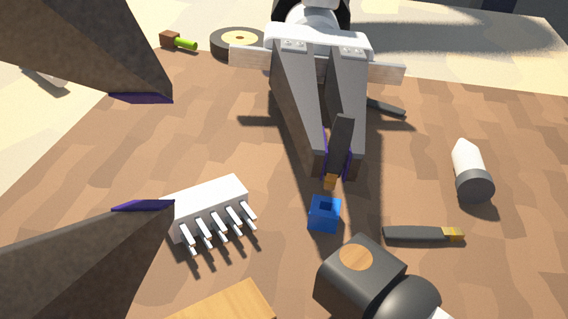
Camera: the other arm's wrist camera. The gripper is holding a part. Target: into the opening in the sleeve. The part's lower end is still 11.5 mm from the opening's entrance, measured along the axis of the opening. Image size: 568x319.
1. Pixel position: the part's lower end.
(328, 189)
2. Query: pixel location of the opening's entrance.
(325, 205)
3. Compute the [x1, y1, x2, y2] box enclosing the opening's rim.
[318, 200, 332, 211]
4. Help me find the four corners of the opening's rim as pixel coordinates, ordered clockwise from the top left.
(320, 200), (332, 203), (330, 211), (318, 208)
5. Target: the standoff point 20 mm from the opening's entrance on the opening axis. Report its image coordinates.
(330, 176)
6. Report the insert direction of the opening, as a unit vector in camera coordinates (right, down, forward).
[-0.06, 0.78, 0.62]
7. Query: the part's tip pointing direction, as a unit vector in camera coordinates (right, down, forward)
[-0.13, 0.81, 0.58]
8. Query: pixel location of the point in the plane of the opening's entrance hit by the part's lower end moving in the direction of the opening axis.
(325, 205)
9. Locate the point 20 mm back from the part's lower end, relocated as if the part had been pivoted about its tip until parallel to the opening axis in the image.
(333, 158)
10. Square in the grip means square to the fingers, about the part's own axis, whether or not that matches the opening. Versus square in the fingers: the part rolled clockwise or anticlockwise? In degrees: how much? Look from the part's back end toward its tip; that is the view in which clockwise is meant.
Unclear from this view: probably between 16.0° clockwise and 16.0° anticlockwise. I'd look again from closer, or from another side.
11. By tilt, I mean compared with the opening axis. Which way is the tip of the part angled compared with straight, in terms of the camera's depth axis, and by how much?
Toward the camera, 3.2°
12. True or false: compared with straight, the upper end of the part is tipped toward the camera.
False
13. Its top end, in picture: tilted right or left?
right
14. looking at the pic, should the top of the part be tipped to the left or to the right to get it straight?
left
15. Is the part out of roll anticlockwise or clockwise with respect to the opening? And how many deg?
Hard to tell from this view: somewhere between 3.0° clockwise and 30.0° anticlockwise. A closer look or another angle would help.
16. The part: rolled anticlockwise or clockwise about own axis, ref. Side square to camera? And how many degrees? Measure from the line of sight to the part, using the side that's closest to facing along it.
Unclear from this view: probably between 14.0° clockwise and 18.0° anticlockwise. A closer look or another angle would help.
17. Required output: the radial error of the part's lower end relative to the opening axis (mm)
0
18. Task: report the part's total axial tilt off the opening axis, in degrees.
4.3
